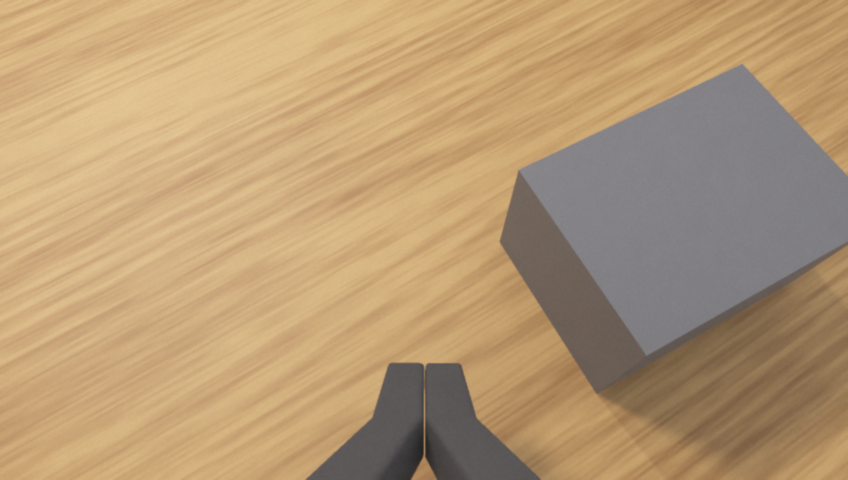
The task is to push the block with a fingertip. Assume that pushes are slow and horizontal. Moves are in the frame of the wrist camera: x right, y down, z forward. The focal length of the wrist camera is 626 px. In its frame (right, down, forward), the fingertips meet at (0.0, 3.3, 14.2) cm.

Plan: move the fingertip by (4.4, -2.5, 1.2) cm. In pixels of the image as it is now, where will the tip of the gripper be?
(604, 270)

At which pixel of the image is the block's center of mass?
(668, 231)

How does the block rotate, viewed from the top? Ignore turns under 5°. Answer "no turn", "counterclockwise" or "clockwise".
no turn

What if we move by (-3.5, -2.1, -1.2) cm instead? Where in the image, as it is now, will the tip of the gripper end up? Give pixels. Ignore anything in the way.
(257, 295)
